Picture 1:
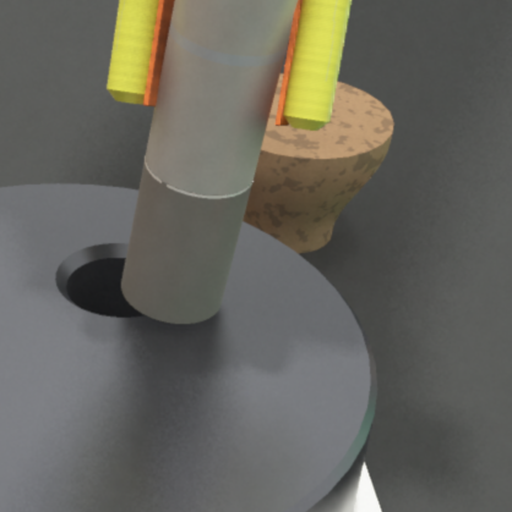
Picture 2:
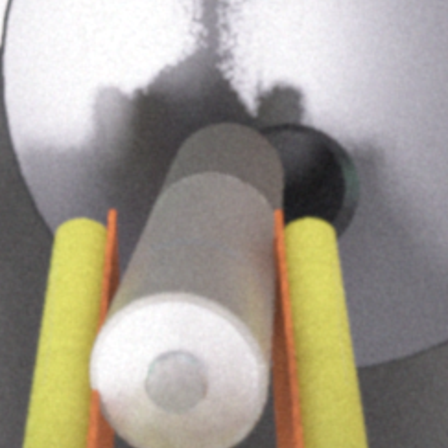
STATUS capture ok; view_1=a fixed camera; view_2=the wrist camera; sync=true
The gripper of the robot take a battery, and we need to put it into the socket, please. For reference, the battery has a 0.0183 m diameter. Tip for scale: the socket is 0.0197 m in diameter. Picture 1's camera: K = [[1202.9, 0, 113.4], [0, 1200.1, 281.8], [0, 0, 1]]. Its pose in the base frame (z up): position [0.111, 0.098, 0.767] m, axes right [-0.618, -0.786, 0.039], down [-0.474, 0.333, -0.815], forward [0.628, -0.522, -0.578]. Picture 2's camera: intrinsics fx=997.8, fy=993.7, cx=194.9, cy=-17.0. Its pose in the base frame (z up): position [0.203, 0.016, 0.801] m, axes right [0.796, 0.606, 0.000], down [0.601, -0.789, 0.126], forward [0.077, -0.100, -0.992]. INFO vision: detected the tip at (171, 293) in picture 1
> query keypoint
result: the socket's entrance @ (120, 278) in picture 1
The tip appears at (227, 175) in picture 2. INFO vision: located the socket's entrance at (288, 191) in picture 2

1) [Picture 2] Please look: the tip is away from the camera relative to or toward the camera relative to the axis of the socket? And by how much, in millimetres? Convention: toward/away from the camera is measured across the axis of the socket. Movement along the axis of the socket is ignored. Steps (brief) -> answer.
Picture 2: tip at (227, 175), socket at (288, 191)
Picture 1: tip at (171, 293), socket at (120, 278)
Let g be the gap along the axis, d the offset away from picture 2's camera, and s the offset to the right in picture 2
s ≈ -9.4 mm
In picture 2 it looks -5.0 mm out along the axis: 0.34 g + 0.94 d + 0.08 s = -5.0
In picture 1 it looks -2.1 mm out along the axis: 0.82 g + 0.57 d + 0.02 s = -2.1
Solving: g = 1.1 mm, d = -4.9 mm
Final answer: 4.9 mm toward
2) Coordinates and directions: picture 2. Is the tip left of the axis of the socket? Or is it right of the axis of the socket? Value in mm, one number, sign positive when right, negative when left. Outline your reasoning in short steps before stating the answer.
Tip at (227, 175), socket at (288, 191)
Gap along the axis ≈ 1.1 mm
Pushed straight in, it lands at (227, 173)
Its miss has a component of 56.5 px left
Scale that way ≈ 5.99 px/mm
Offset = 56.5 / 5.99 = 9.4 mm
Final answer: -9.4
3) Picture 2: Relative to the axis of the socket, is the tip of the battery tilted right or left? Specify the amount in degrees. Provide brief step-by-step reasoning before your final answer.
Tip at (227, 175)
50 mm back along its center line: (194, 312)
If it were straight, that would be at (241, 312)
The difference has a component of 47.0 px left
At about 8.59 px/mm, that's 47.0 / 8.59 = 5.5 mm
Its back end leans asin(5.5 / 50) = 6° that way, so its tip points right
Final answer: 6 degrees right
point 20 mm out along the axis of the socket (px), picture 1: (124, 184)
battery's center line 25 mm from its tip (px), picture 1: (197, 175)
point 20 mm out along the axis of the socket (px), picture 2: (301, 236)
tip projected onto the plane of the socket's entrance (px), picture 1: (170, 298)
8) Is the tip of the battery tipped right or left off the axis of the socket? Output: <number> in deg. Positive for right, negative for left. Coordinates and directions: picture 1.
-6
